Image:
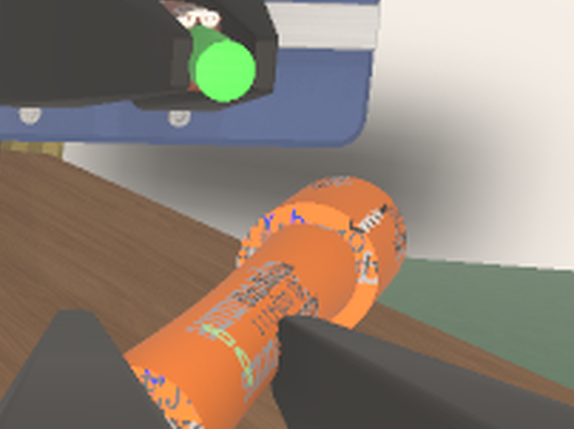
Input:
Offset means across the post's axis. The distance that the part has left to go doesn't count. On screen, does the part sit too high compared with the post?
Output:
No
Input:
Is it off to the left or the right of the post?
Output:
right
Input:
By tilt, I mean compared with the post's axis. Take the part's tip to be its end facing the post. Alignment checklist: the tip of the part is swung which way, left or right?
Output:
right
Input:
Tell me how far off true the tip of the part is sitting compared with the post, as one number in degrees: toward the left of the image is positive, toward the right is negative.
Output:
-22°
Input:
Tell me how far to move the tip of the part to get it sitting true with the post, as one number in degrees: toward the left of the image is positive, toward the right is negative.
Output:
22°
